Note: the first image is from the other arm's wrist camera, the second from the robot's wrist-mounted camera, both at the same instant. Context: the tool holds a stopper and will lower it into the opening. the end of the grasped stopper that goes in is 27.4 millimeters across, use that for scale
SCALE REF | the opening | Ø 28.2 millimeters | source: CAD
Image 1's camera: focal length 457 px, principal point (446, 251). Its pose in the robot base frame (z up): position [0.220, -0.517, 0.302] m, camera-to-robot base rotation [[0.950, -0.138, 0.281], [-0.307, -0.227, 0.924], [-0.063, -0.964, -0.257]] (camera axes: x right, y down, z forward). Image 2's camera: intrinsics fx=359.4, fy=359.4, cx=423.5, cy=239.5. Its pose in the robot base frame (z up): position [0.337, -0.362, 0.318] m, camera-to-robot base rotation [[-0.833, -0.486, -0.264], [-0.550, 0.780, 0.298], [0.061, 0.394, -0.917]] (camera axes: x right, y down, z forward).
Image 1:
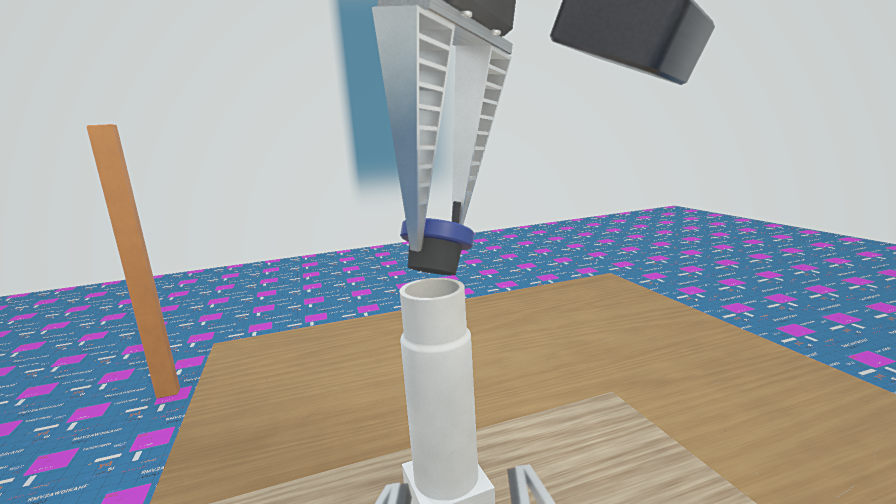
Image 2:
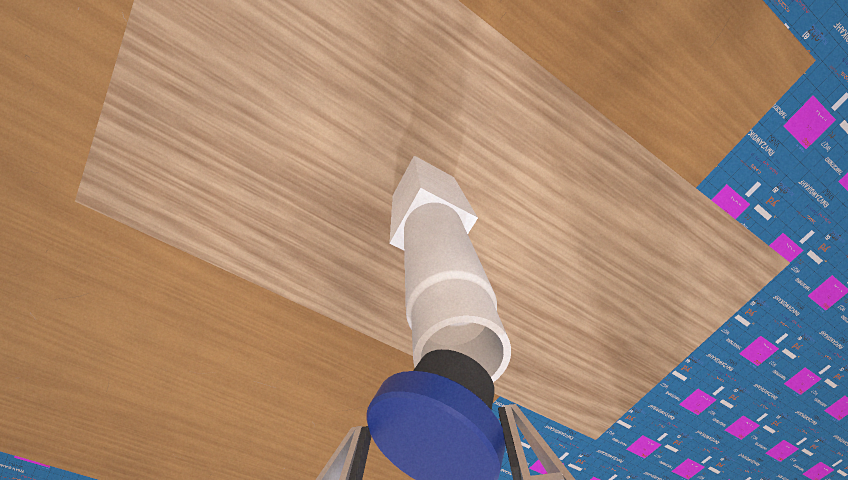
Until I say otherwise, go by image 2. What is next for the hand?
Tilt the stopper's tail end 27° right, pivoting on its leading end. Shift the stopper 3.9 mm right and 1.7 mm toward the camera. Then guide it straight in.
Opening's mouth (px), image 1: (432, 288)
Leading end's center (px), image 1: (431, 271)
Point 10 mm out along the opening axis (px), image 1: (430, 269)
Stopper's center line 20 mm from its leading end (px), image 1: (437, 233)
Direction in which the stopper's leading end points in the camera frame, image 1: [-0.15, 0.98, -0.15]
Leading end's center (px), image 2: (455, 380)
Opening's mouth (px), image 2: (462, 356)
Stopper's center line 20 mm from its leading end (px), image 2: (432, 435)
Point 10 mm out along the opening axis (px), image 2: (467, 379)
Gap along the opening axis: 7.8 mm
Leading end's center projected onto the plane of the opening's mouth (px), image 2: (451, 362)
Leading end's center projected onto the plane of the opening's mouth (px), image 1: (432, 285)
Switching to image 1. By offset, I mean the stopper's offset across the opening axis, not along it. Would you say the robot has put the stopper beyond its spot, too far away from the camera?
Yes
